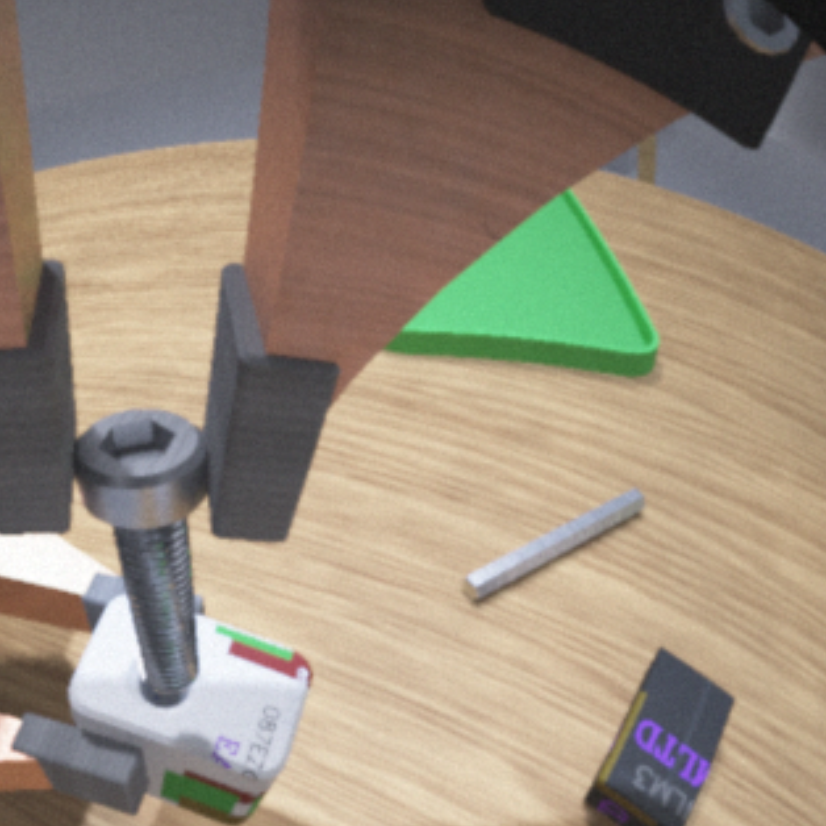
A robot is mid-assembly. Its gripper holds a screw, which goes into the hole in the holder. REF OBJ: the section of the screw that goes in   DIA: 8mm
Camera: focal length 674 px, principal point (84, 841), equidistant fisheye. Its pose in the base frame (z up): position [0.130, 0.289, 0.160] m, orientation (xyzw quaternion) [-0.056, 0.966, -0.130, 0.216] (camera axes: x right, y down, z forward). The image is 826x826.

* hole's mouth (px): (165, 679)
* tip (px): (170, 671)
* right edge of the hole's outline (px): (192, 683)
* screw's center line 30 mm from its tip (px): (146, 502)
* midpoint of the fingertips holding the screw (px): (140, 479)
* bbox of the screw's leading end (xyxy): [142, 648, 199, 694]
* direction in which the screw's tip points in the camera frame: [0.18, 0.34, 0.92]
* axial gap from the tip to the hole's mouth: 11.2 mm
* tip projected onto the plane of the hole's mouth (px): (165, 706)

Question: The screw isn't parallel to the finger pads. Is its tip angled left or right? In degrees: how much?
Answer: right, 8°

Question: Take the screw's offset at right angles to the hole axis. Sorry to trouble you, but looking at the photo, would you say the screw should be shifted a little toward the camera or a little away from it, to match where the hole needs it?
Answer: away

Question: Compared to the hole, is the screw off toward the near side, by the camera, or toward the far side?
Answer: Toward the near side, 4.6 mm.

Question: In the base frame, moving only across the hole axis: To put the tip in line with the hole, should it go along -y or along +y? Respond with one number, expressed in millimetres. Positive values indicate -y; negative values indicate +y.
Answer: 4.6

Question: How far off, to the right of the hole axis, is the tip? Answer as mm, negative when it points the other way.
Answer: 0.6

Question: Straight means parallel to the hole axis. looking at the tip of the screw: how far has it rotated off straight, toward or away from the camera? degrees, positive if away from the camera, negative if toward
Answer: -5°

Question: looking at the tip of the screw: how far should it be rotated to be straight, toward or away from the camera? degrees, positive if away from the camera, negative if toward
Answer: +5°

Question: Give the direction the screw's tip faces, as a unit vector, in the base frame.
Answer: [0.22, 0.09, -0.97]

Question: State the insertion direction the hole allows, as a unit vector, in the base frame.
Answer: [0.36, 0.00, -0.93]

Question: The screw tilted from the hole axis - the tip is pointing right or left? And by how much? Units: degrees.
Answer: right, 9°

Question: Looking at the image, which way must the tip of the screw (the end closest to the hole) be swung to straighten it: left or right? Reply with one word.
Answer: left
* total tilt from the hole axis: 10°
